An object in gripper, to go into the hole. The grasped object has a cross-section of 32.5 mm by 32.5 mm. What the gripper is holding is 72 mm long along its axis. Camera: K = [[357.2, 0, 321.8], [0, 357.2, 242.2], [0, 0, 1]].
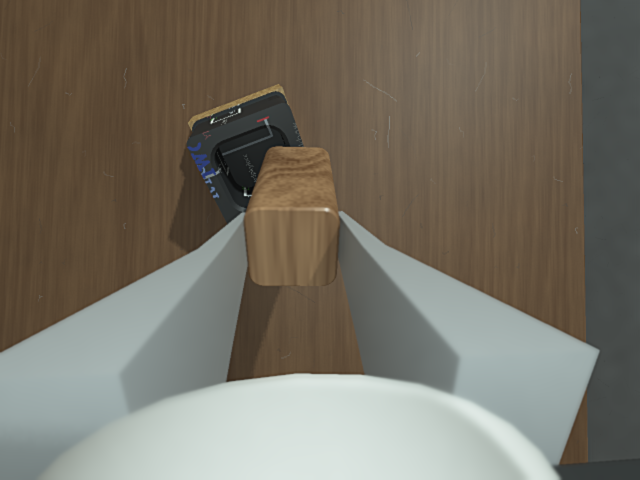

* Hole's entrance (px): (257, 171)
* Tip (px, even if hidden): (297, 177)
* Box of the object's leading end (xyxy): [266, 147, 328, 205]
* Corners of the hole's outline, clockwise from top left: (207, 150), (278, 123), (302, 189), (239, 214)
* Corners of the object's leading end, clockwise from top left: (266, 147), (328, 148), (326, 205), (269, 204)
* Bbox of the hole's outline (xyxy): [207, 123, 302, 214]
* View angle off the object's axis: 20 degrees
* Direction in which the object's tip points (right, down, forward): [-0.03, -0.51, 0.86]
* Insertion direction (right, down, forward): [-0.20, -0.46, 0.87]
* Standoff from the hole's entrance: 17.1 mm
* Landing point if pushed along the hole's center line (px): (293, 168)
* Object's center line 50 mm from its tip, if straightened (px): (314, 214)
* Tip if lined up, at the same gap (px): (259, 180)

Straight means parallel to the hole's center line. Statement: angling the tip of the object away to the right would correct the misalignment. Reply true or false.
false

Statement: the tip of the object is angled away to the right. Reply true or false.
true

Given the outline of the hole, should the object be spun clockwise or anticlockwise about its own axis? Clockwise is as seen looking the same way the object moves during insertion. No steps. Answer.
Anticlockwise

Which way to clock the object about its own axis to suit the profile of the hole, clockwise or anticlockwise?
Anticlockwise

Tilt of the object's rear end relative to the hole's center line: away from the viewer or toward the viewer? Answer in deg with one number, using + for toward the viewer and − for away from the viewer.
-1
